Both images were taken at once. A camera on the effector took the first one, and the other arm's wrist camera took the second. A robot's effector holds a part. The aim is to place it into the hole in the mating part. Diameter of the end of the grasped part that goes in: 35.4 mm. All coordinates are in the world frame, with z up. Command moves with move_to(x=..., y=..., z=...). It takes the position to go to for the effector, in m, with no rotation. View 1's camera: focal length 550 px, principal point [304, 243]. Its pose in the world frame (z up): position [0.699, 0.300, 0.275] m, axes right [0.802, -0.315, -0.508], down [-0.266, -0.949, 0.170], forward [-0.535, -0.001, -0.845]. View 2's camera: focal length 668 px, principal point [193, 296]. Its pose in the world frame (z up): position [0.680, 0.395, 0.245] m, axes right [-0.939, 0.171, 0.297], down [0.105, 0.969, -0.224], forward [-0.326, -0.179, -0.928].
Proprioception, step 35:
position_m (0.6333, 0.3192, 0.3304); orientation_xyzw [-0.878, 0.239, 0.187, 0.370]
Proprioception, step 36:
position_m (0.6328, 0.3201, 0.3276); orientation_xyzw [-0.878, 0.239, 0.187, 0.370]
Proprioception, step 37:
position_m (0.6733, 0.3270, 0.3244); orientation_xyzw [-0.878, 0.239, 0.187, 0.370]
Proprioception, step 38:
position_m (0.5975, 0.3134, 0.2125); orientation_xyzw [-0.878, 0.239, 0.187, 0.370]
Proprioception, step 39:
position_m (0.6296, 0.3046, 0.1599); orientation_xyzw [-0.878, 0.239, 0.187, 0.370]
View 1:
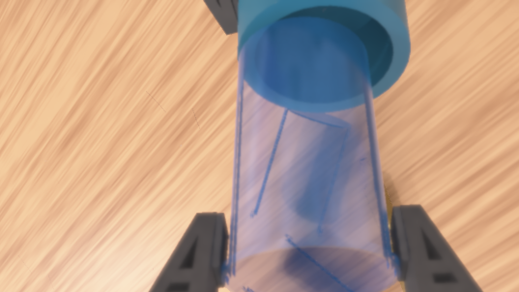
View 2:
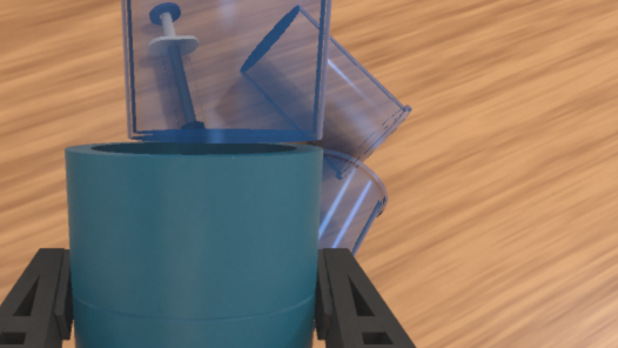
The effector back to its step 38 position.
move_to(x=0.5975, y=0.3134, z=0.2125)
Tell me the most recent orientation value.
[-0.878, 0.239, 0.187, 0.370]
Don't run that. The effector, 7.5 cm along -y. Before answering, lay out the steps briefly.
Now at (0.6296, 0.3046, 0.1599)
Move by (0.0000, -0.0750, 0.0000)
x: 0.6296 + 0.0000 = 0.6296
y: 0.3046 - 0.0750 = 0.2296
z: 0.1599 + 0.0000 = 0.1599
Answer: move_to(x=0.6296, y=0.2296, z=0.1599)
